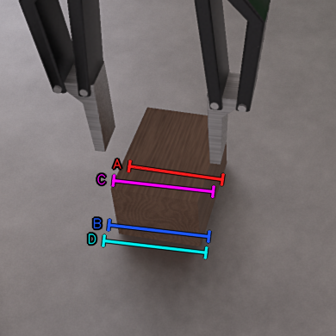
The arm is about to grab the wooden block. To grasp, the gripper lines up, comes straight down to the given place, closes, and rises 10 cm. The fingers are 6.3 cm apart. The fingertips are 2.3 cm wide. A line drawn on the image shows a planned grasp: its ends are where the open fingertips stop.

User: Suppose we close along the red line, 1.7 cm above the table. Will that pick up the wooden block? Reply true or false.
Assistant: true
